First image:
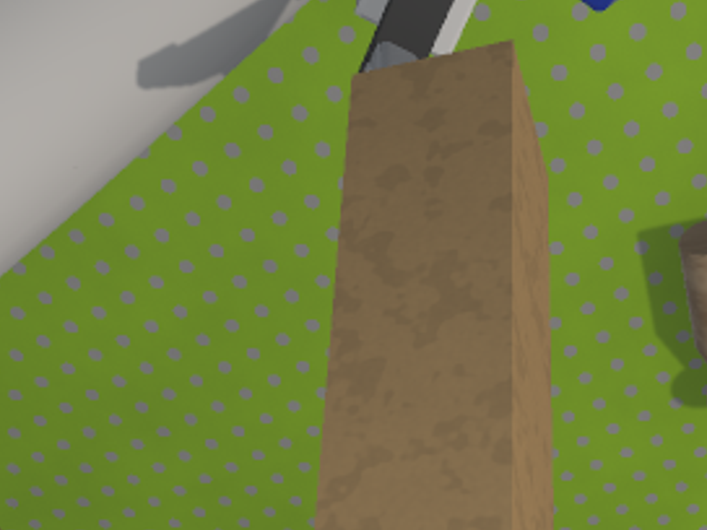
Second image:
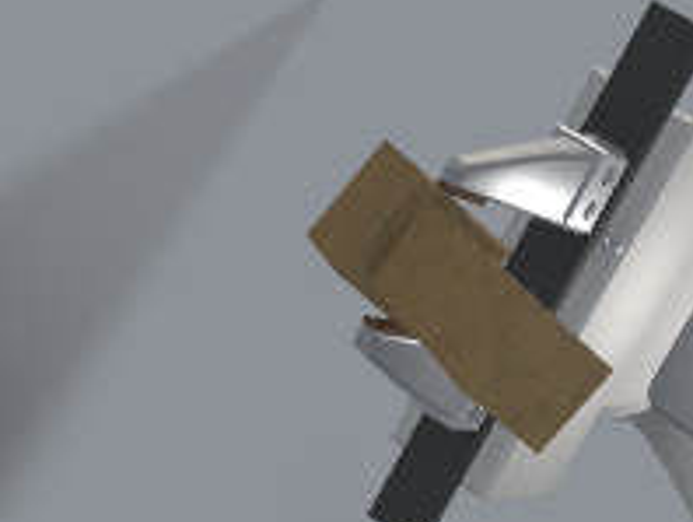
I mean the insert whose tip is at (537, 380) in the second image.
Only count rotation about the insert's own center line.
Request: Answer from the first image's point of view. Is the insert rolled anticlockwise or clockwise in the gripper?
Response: Anticlockwise

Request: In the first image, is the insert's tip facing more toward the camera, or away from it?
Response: Away

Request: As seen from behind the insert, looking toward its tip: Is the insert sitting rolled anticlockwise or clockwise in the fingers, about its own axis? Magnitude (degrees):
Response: Anticlockwise, 13 degrees

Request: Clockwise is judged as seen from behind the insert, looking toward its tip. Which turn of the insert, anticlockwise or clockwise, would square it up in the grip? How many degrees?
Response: Clockwise, 13 degrees

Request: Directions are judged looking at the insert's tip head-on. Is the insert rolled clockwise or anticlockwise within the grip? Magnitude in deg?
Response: Clockwise, 13 degrees
